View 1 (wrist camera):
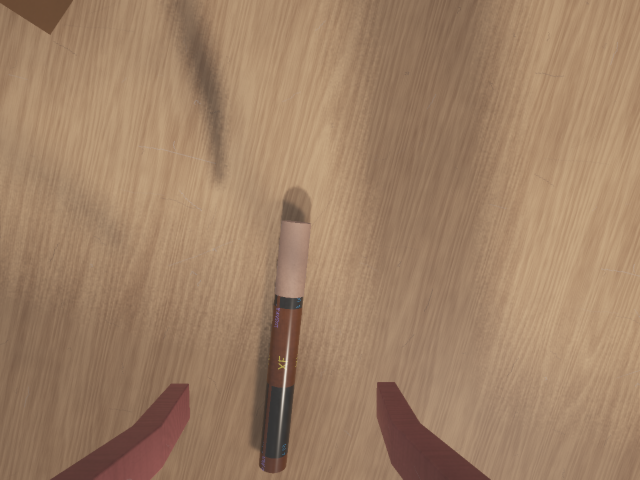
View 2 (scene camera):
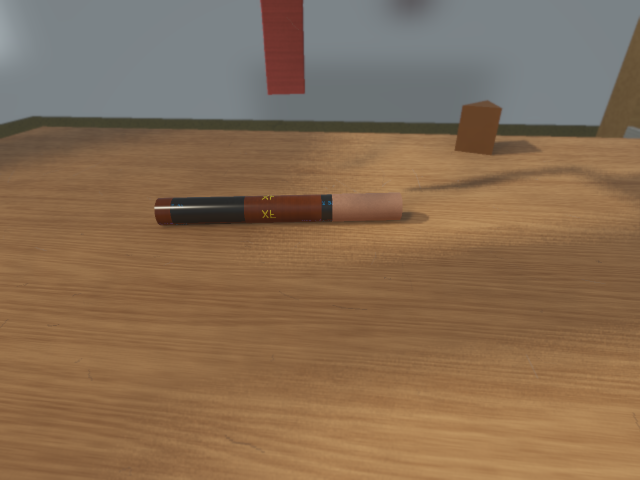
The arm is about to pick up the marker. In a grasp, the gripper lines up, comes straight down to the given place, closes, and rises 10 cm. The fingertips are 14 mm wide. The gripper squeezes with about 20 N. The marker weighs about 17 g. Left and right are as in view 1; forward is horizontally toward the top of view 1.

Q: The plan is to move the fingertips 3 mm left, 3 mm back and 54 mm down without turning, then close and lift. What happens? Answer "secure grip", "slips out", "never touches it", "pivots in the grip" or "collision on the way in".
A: never touches it

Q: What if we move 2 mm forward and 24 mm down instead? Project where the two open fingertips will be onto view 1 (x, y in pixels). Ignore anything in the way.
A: (205, 369) and (367, 368)

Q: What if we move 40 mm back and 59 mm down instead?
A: (224, 418) and (357, 416)
